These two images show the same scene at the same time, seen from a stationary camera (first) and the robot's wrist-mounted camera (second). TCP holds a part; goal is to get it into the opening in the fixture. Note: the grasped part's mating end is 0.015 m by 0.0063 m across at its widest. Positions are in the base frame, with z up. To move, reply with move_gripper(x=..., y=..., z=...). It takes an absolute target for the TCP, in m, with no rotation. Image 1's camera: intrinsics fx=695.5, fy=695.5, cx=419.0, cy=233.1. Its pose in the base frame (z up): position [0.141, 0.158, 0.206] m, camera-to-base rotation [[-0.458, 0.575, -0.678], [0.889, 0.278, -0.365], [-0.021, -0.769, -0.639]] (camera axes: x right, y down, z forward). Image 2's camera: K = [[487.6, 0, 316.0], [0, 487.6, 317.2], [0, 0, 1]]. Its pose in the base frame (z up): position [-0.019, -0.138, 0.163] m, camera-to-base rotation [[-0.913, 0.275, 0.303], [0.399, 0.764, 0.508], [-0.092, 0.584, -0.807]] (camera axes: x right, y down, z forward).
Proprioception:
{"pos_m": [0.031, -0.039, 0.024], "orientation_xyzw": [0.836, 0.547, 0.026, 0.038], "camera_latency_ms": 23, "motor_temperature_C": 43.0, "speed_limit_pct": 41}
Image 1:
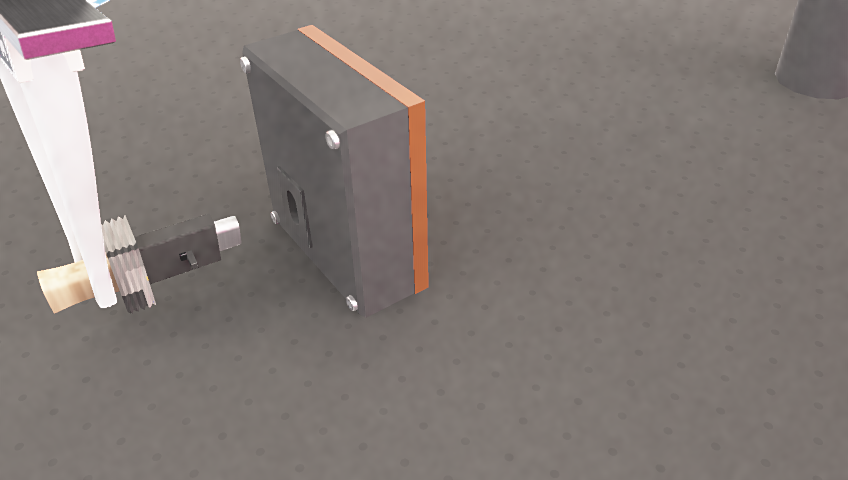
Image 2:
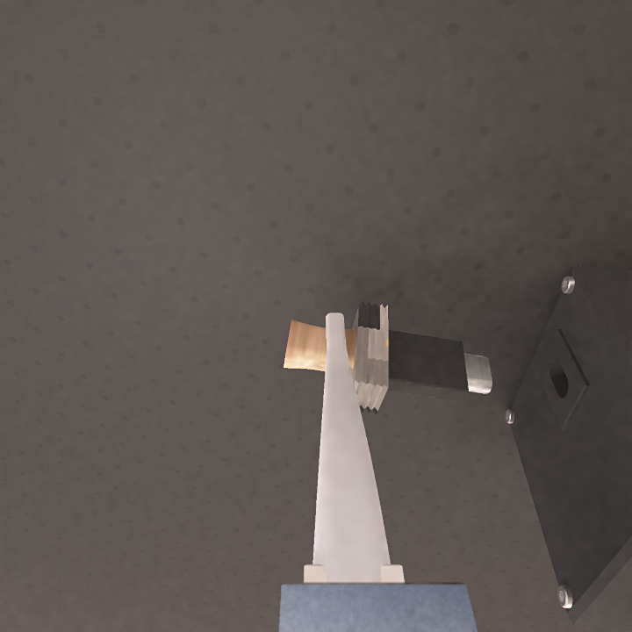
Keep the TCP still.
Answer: move_gripper(x=0.031, y=-0.039, z=0.024)

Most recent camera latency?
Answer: 23 ms

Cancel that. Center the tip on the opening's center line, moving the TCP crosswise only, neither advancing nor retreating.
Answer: move_gripper(x=0.030, y=-0.040, z=0.023)
